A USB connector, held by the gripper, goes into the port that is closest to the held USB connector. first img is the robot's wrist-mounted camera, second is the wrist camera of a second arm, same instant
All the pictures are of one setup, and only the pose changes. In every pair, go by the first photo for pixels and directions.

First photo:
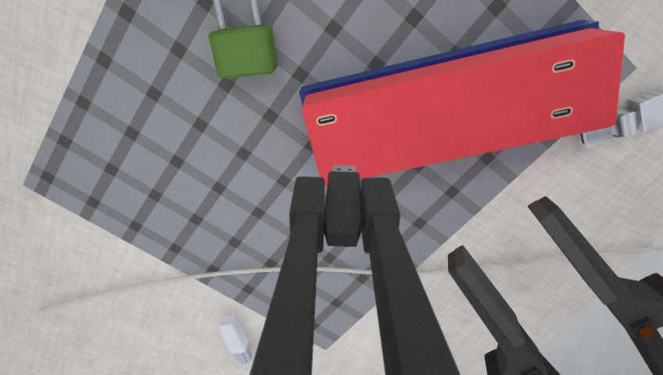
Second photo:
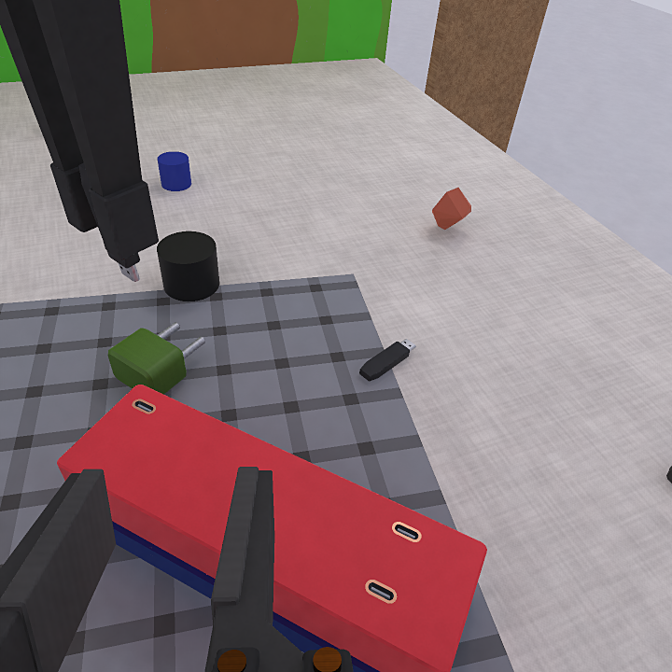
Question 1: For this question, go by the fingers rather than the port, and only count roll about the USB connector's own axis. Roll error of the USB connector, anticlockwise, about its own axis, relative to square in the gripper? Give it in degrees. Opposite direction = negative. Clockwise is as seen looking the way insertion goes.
0

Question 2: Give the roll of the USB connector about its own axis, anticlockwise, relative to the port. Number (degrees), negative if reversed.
-14

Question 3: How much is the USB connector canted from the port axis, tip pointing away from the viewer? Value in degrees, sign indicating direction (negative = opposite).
-5

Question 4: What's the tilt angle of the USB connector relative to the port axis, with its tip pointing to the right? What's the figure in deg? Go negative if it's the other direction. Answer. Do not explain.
+2
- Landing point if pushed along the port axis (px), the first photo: (340,113)
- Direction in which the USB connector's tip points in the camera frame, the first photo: [0.04, -0.52, 0.85]

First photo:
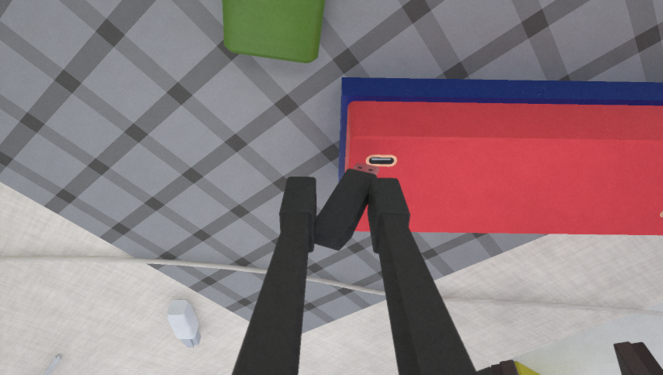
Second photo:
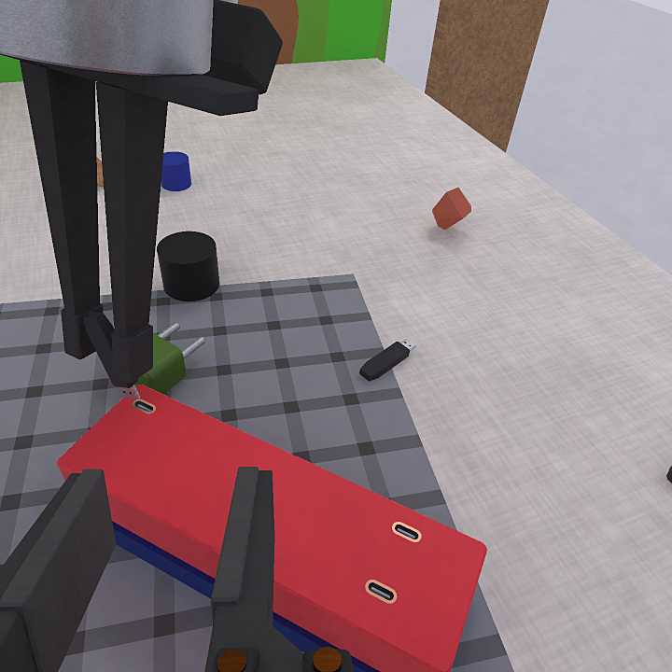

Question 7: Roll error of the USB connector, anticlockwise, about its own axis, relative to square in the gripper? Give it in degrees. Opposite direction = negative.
-1

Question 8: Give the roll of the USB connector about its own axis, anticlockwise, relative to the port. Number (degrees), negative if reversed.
0

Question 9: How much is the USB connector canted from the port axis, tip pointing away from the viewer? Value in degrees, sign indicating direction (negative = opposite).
+9

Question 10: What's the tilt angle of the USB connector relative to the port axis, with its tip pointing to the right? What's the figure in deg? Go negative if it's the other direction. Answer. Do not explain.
+19
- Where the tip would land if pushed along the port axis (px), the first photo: (366,161)
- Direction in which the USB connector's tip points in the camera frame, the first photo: [0.35, -0.54, 0.76]

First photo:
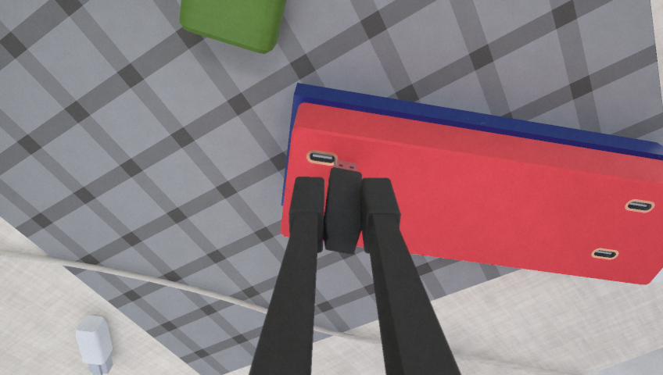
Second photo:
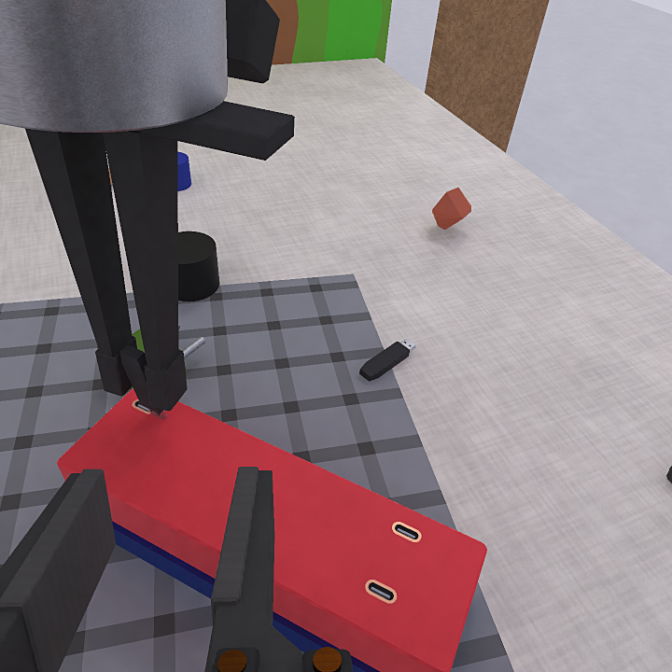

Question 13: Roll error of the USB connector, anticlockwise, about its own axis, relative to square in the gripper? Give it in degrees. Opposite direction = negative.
-9

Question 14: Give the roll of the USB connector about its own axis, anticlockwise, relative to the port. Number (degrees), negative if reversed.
-1

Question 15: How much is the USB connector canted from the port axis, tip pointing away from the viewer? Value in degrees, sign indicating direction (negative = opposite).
-5

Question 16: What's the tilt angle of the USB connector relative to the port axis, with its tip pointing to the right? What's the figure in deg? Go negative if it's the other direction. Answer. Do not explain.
+3
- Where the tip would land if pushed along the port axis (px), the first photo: (345,163)
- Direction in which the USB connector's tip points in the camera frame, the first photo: [0.06, -0.60, 0.79]
